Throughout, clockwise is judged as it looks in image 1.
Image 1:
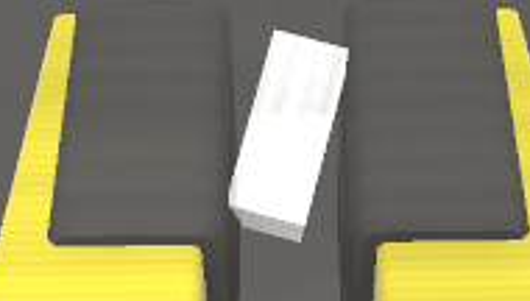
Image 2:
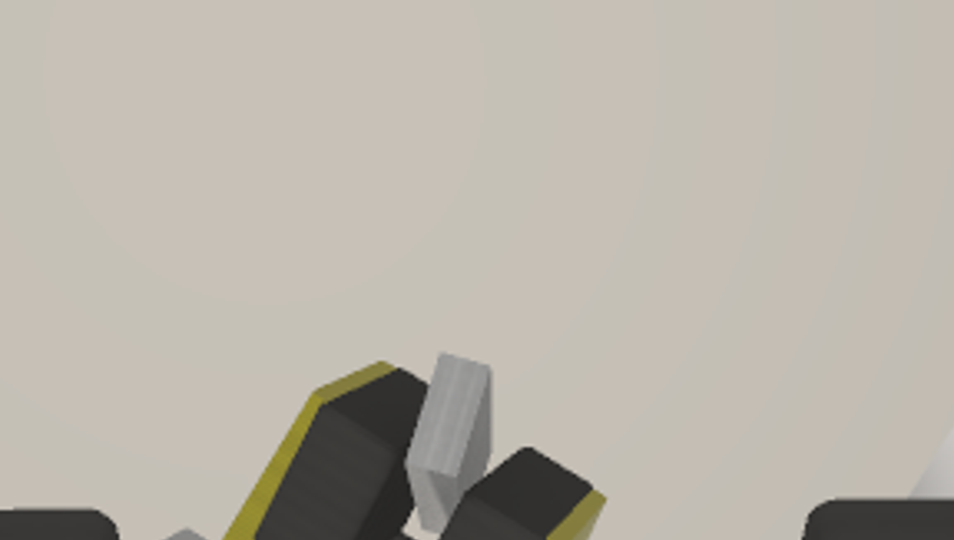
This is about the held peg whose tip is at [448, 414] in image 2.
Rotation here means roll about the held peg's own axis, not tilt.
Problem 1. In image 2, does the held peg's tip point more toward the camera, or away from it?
Toward
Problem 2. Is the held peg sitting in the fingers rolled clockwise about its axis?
Yes
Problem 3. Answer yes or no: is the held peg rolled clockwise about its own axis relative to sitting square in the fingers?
Yes
